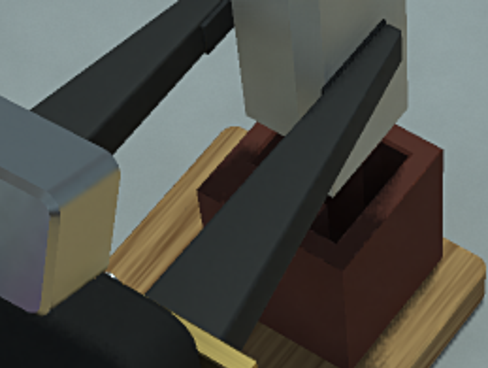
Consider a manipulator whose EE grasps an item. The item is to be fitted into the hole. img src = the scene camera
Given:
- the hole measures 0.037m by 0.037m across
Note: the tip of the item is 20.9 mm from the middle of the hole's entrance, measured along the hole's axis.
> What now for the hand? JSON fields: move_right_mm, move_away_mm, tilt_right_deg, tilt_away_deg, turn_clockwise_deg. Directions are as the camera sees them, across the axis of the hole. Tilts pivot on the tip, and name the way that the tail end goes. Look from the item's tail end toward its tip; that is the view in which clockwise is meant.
{"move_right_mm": 0.0, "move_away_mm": 0.0, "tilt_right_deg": 0, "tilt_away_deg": 0, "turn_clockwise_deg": 0}
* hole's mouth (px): (320, 168)
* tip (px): (316, 123)
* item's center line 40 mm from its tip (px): (309, 27)
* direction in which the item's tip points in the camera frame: [0.02, 0.48, 0.88]
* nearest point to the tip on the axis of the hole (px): (316, 123)
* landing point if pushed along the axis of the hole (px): (320, 168)
